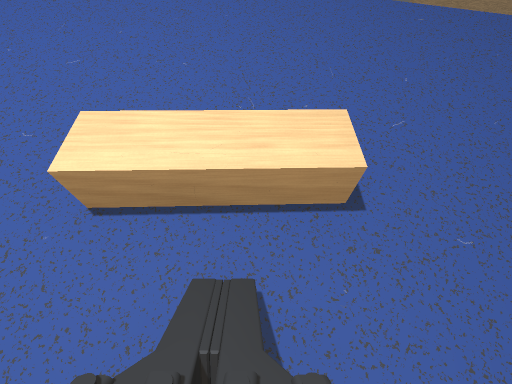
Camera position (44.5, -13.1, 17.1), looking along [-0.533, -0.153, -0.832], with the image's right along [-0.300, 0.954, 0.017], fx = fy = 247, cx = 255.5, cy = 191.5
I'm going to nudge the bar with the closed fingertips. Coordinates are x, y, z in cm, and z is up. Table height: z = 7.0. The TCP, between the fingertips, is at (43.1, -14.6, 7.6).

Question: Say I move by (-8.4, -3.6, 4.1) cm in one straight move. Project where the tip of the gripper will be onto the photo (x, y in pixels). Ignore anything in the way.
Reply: (208, 50)

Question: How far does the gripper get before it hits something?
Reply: About 4.0 cm

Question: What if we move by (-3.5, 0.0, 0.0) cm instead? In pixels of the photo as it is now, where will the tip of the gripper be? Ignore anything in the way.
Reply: (253, 214)

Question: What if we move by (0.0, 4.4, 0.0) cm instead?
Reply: (345, 338)
